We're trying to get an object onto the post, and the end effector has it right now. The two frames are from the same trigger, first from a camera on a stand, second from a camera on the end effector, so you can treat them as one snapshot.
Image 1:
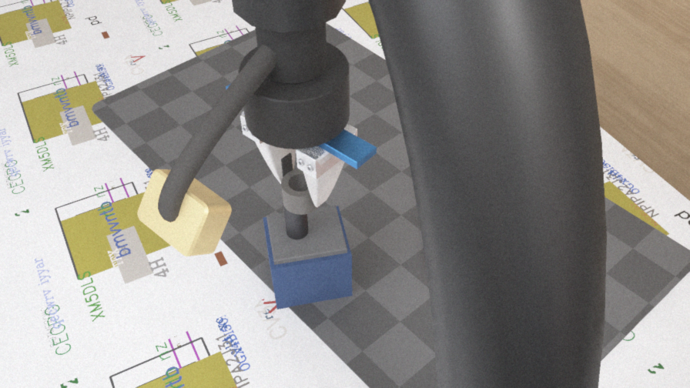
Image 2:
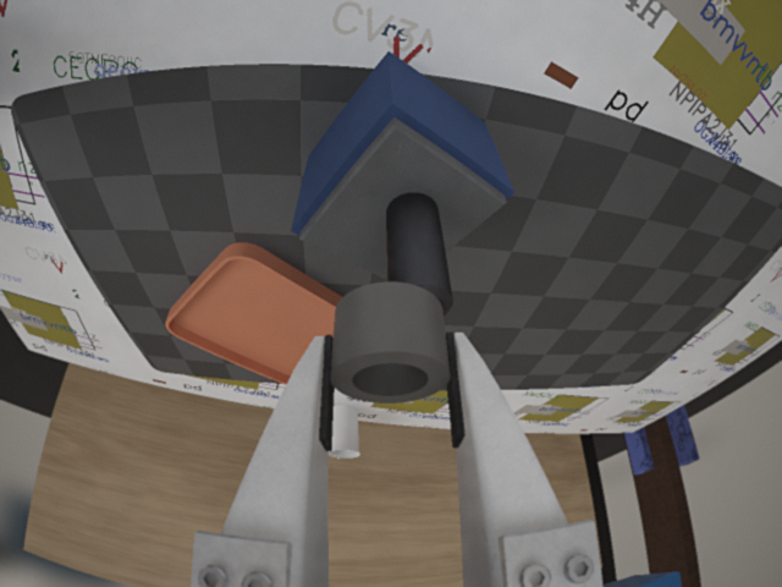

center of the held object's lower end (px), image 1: x=302, y=200
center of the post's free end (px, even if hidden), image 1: x=294, y=196
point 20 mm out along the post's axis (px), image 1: x=292, y=177
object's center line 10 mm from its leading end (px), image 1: x=301, y=191
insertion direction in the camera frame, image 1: [0.01, 0.70, 0.72]
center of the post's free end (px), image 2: x=421, y=311
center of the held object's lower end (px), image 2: x=388, y=315
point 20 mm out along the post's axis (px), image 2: x=426, y=378
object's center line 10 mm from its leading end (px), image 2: x=389, y=348
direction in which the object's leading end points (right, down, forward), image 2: [-0.03, -0.79, 0.61]
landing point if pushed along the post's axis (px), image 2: x=388, y=311
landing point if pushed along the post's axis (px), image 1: x=302, y=201
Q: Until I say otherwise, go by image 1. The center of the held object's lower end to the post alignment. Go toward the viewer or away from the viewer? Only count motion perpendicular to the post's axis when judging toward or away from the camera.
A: away
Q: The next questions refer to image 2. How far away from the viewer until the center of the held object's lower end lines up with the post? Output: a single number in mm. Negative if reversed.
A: +0.8
